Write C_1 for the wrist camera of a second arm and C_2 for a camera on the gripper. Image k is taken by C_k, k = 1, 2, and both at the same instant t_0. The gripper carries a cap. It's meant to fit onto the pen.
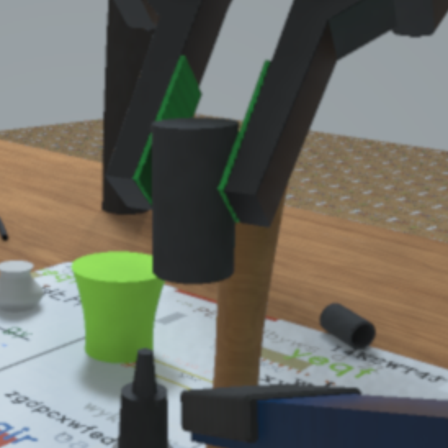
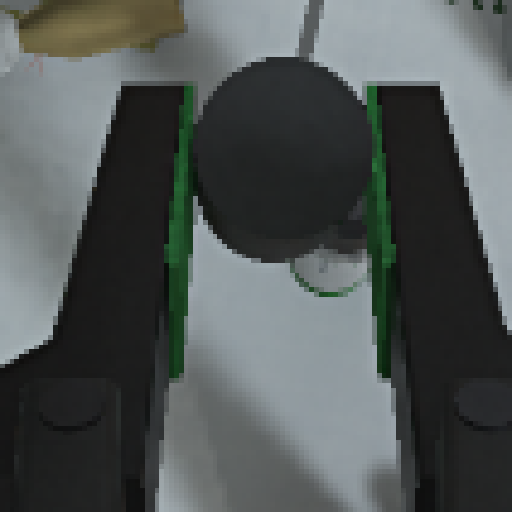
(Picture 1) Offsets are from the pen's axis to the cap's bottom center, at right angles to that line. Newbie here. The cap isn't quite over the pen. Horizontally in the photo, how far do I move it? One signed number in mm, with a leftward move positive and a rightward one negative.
+9.0 mm
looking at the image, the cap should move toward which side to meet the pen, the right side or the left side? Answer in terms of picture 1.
the left side
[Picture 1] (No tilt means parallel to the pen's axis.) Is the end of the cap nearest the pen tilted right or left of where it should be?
right
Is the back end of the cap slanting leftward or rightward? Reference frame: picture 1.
It slants leftward.
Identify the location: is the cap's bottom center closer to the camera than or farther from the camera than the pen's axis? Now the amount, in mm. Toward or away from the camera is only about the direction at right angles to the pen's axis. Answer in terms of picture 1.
2.6 mm closer
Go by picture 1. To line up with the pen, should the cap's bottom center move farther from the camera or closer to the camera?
farther
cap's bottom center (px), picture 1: (192, 272)
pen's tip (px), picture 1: (145, 351)
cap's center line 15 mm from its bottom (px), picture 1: (194, 196)
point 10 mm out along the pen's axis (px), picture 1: (146, 306)
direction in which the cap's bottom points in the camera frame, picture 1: [0.03, 0.92, 0.39]
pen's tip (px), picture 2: (353, 187)
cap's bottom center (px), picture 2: (272, 183)
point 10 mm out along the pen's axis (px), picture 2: (356, 177)
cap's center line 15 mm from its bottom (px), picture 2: (278, 165)
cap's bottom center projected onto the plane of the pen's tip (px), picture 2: (273, 201)
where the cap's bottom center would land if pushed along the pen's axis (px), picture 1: (188, 358)
